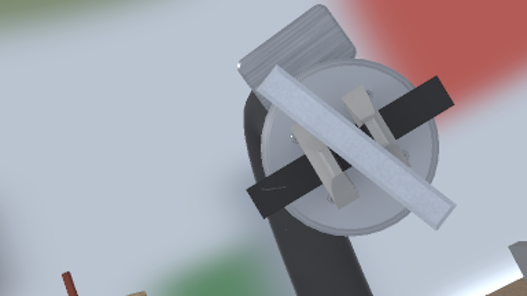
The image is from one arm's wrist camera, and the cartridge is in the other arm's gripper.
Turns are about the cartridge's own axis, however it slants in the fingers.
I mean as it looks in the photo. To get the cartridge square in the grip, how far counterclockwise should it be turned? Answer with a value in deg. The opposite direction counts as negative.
-21

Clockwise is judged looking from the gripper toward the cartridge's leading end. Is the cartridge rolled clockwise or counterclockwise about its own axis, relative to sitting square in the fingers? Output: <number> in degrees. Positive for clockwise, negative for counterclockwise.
21

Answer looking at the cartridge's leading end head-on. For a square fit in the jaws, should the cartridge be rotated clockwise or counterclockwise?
Clockwise
